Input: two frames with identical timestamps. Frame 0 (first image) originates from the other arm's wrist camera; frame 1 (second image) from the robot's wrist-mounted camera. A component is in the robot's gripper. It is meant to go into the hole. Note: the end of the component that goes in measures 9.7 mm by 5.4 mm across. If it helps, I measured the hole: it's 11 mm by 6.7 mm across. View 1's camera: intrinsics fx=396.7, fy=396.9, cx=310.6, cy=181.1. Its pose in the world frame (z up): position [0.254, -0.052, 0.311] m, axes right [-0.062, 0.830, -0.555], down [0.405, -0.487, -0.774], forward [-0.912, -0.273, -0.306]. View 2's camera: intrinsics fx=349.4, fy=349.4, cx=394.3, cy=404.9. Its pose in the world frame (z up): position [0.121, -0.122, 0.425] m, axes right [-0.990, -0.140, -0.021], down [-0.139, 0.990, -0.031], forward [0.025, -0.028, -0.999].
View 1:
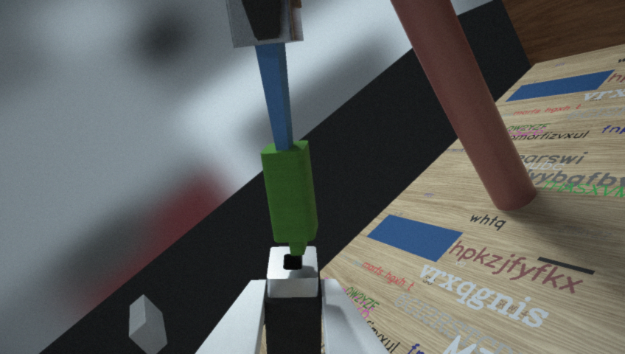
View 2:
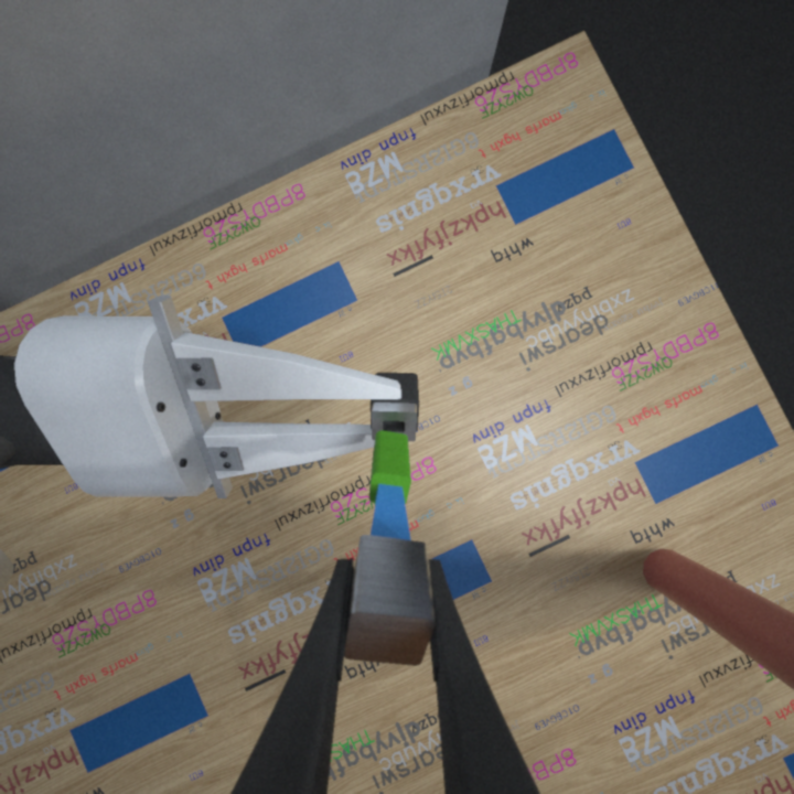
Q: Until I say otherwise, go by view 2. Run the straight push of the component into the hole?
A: Not yet. Swing the component's back end 7 degrees away from the camera, pivoting on its tip. Turn it 9 degrees counterclockwise, as seen from its back end. Move the component 1.4 mm right and 2.6 mm towards the camera. Then slide it straight in.

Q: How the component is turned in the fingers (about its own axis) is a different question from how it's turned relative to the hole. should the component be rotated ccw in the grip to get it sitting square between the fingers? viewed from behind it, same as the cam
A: yes

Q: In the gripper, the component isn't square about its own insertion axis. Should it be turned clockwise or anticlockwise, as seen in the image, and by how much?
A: anticlockwise, 9°

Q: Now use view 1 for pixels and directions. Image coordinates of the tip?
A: (299, 249)

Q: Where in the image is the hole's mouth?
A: (293, 261)

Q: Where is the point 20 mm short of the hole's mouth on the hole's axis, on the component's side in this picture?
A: (292, 215)

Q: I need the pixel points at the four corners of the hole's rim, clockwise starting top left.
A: (284, 254), (301, 254), (301, 269), (283, 269)

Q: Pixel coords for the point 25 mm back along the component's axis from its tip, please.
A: (290, 188)

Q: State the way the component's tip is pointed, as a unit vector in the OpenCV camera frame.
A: [0.12, 0.94, 0.31]

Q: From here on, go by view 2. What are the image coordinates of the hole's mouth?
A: (393, 426)

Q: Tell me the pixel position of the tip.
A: (390, 437)

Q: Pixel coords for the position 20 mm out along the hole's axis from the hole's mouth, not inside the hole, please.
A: (392, 451)

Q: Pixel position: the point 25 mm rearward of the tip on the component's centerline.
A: (390, 466)

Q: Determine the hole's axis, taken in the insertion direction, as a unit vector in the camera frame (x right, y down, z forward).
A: [0.03, -0.53, 0.85]

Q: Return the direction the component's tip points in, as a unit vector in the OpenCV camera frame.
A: [-0.01, -0.43, 0.90]

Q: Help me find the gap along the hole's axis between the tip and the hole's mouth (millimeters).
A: 6.2

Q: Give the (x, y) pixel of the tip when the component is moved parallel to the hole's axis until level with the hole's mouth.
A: (390, 430)

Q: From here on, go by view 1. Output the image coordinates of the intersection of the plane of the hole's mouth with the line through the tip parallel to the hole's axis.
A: (299, 263)
